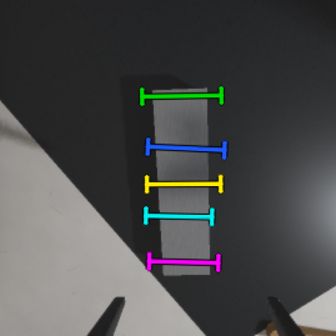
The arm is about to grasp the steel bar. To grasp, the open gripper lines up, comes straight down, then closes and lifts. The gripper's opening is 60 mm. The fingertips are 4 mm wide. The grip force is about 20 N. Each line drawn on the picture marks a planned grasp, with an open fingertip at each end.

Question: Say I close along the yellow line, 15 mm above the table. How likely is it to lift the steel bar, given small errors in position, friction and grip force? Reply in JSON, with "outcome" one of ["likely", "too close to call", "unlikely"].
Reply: {"outcome": "likely"}
